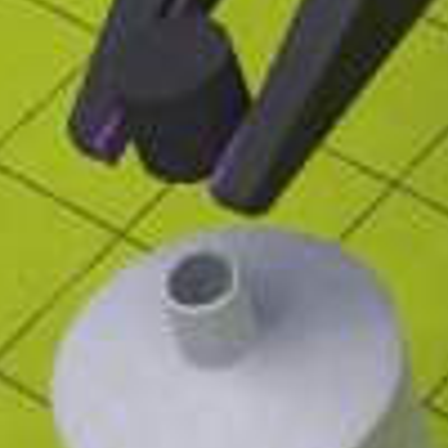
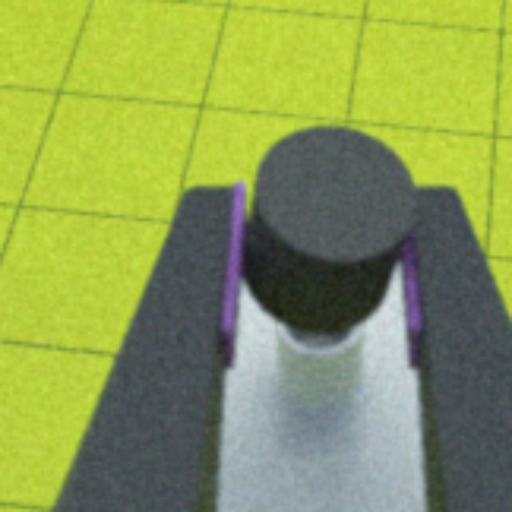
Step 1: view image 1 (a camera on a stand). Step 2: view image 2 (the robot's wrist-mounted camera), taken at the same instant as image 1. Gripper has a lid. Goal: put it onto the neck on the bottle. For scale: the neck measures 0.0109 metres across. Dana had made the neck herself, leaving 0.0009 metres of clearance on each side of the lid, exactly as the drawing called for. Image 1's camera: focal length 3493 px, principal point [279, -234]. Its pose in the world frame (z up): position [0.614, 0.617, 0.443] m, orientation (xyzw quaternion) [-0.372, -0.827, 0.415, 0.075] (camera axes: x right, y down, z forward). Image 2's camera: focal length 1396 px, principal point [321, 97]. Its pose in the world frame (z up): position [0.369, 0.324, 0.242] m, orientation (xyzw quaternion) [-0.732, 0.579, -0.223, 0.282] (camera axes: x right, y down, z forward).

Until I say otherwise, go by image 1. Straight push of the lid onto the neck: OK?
Not yet. Tilt the lid's tail end 3° right and 8° towards the camera, pivoting on its lower end. Shift the lid 5.3 mm left and 4.4 mm towards the camera. Then push it straight on.
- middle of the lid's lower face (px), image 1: [200, 142]
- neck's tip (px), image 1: [200, 279]
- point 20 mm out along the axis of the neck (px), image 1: [168, 178]
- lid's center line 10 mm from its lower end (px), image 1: [178, 84]
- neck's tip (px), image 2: [320, 317]
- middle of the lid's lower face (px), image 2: [316, 268]
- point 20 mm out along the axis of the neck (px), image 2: [319, 217]
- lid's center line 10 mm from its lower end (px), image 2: [329, 216]
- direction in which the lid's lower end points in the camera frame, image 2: [-0.14, 0.63, 0.77]
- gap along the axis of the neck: 20.0 mm
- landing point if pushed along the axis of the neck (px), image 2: [316, 367]
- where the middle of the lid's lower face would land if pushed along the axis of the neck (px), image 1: [231, 244]
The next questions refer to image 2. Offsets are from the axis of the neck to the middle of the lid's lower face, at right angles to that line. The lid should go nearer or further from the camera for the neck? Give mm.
Further, 6.9 mm.
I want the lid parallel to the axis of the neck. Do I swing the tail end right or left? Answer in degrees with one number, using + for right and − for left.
-8
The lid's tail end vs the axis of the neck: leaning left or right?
right
